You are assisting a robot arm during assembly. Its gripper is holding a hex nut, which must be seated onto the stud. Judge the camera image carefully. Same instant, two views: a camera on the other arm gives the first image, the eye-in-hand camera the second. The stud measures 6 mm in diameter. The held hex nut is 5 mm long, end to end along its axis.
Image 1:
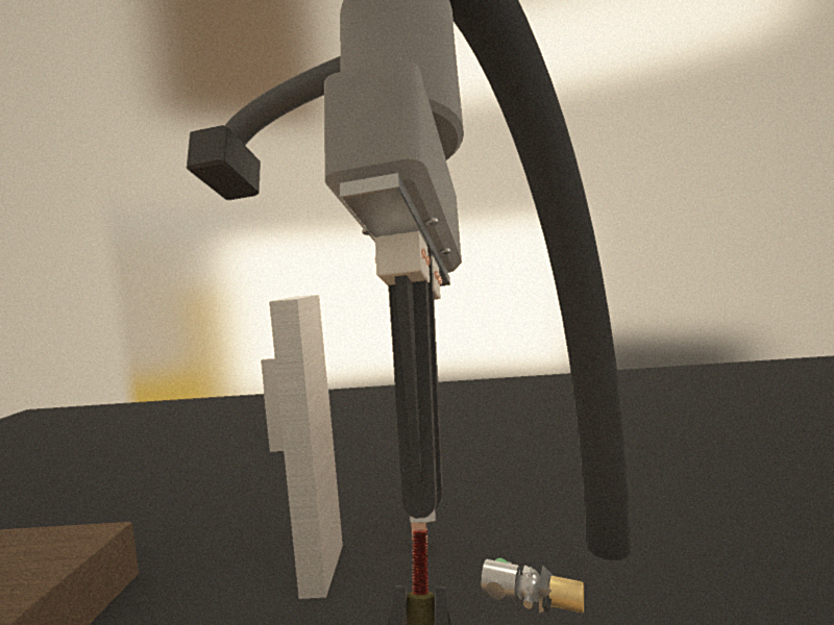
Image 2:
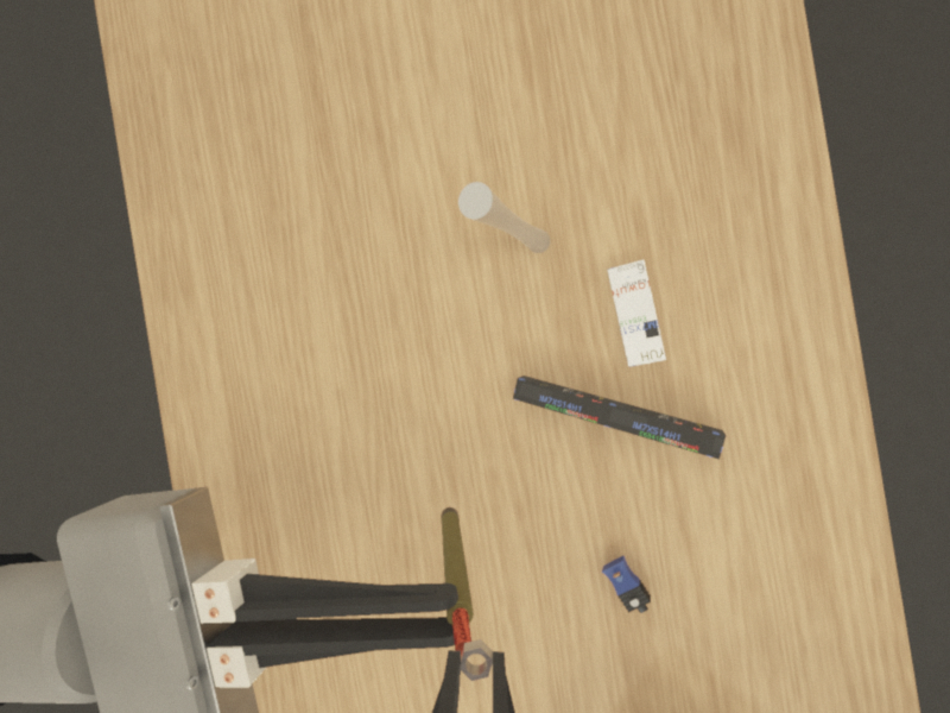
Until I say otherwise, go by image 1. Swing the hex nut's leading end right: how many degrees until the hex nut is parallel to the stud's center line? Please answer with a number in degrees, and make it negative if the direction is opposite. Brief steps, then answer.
Leading end at (422, 520)
10 mm back along its center line: (421, 493)
If it were straight, that would be at (422, 492)
The difference has a component of 1.3 px left
At about 2.52 px/mm, that's 1.3 / 2.52 = 0.5 mm
Its rear end leans asin(0.5 / 10) = 3° that way, so its leading end points right
Answer: -3

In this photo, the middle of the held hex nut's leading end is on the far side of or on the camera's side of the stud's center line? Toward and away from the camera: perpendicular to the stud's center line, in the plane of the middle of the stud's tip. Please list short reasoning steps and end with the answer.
Image 1: leading end at (422, 520), stud at (420, 530)
Image 2: leading end at (476, 654), stud at (463, 649)
Let g be the gap along the axis, d the offset away from image 1's camera, and s the offset to the right in image 1
s ≈ 1.0 mm
In image 1 it looks 3.3 mm out along the axis: 1.0 g + 0.1 d = 3.3
In image 2 it looks 4.0 mm across the axis (right is positive): 0.99 d + 0.1 s = 4.0
Solving: g = 2.9 mm, d = 3.9 mm
Answer: Far side

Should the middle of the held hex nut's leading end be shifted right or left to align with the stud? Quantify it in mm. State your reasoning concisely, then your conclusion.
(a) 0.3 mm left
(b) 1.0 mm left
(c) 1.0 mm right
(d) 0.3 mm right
Leading end at (422, 520), stud at (420, 530)
Gap along the axis ≈ 3.0 mm
Pushed straight on, it lands at (422, 528)
Its miss has a component of 2.7 px right
Scale that way ≈ 2.61 px/mm
Offset = 2.7 / 2.61 = 1.0 mm
Answer: b

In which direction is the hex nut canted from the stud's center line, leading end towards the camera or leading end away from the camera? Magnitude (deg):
6° away
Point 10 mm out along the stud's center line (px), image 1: (419, 501)
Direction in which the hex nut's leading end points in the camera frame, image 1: [0.06, 0.97, -0.25]
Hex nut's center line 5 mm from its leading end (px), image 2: (476, 664)
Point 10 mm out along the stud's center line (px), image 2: (465, 669)
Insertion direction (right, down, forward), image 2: [-0.10, -0.03, 0.99]
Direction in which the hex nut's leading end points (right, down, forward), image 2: [0.02, 0.00, 1.00]
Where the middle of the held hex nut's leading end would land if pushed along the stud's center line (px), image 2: (475, 649)
